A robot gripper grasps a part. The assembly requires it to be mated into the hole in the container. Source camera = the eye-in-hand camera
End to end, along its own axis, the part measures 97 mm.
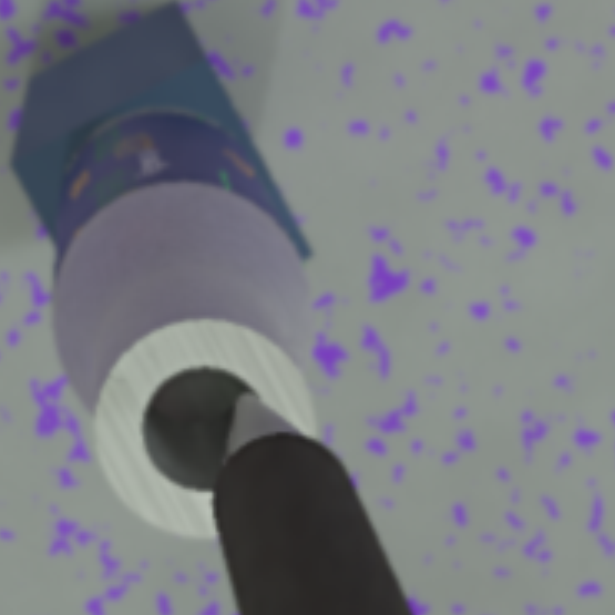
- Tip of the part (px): [248, 404]
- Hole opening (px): [205, 429]
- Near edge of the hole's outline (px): [190, 367]
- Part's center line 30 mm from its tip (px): [306, 566]
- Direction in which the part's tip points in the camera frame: [0.00, -0.06, 1.00]
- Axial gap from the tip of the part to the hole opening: 10.2 mm
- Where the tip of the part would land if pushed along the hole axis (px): [237, 367]
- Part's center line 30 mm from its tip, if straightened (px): [288, 548]
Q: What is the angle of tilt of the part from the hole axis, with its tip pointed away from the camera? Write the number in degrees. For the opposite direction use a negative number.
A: -2.3
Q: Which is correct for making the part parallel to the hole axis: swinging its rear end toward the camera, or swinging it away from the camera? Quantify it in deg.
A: Toward, 2.3°
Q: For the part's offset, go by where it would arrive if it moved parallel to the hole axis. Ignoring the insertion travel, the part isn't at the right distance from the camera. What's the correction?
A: Move it farther from the camera.
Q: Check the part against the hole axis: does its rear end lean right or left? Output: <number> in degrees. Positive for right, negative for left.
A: +1.4
